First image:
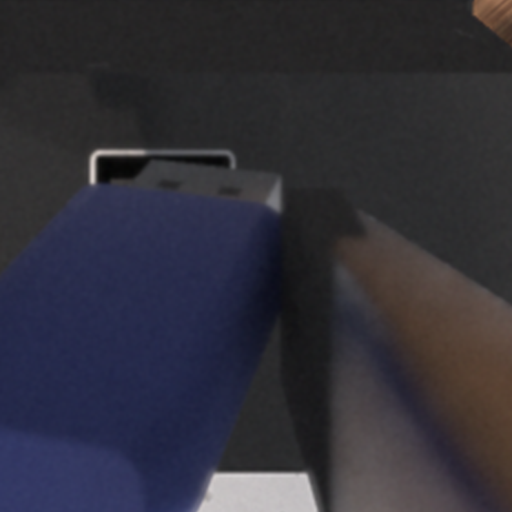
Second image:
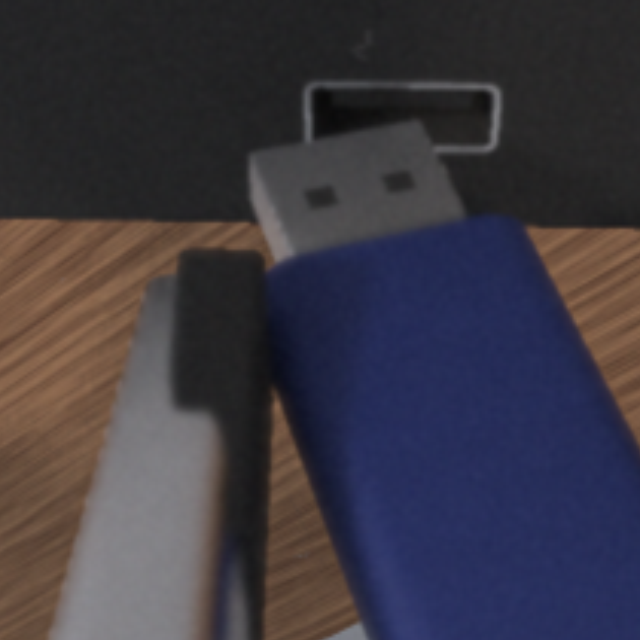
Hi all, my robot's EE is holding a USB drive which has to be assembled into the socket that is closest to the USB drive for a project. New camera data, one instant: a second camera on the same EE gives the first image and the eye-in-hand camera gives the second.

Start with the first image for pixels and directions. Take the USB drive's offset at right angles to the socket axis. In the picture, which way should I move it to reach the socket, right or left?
left
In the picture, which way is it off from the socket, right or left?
right
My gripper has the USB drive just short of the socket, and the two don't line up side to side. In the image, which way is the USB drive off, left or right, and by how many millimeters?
Right, 5 mm
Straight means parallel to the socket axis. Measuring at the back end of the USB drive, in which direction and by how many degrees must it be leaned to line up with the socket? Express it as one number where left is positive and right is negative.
-18°
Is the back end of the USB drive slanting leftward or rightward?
It slants leftward.
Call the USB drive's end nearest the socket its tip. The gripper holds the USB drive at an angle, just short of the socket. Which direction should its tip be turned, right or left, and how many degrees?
Left, 18 degrees
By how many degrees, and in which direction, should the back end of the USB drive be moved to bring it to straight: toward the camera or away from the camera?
3°, away from the camera
